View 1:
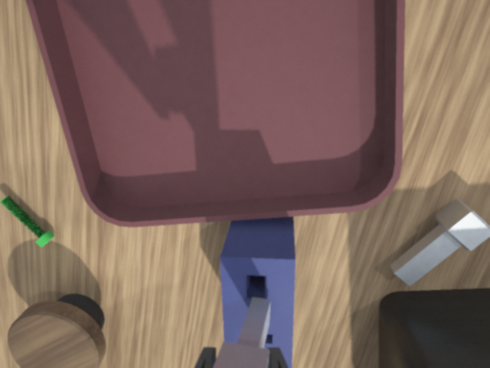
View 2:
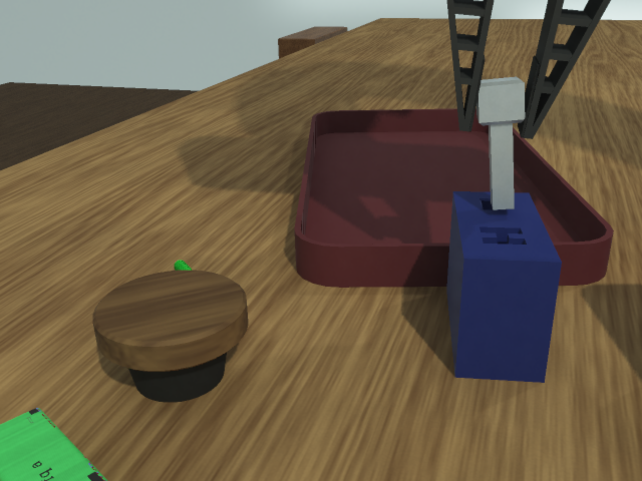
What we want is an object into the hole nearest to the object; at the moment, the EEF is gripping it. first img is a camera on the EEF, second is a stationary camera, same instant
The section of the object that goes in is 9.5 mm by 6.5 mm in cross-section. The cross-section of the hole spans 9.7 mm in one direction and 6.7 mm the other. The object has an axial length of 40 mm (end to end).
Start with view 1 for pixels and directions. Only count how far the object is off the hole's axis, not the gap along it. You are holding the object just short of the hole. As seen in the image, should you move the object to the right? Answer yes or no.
No

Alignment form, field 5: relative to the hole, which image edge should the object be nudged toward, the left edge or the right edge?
Left edge

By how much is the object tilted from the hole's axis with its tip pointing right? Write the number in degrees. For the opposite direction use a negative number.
6.2

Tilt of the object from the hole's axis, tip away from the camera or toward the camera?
away

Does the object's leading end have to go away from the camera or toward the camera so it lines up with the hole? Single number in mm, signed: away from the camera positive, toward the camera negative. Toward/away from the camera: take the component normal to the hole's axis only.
-7.2
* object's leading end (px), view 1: (261, 309)
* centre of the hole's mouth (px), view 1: (255, 288)
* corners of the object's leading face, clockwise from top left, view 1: (252, 296), (270, 299), (269, 322), (251, 320)
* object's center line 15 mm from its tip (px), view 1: (253, 336)
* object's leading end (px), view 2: (502, 206)
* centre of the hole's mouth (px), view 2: (492, 204)
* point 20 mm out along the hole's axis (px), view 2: (498, 146)
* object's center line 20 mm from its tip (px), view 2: (500, 144)
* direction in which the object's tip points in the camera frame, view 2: [0.11, 0.95, 0.29]
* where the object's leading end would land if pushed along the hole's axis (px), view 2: (501, 212)
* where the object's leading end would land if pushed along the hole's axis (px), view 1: (261, 305)

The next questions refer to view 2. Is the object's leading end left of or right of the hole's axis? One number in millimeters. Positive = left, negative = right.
-3.0

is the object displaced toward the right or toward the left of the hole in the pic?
toward the right
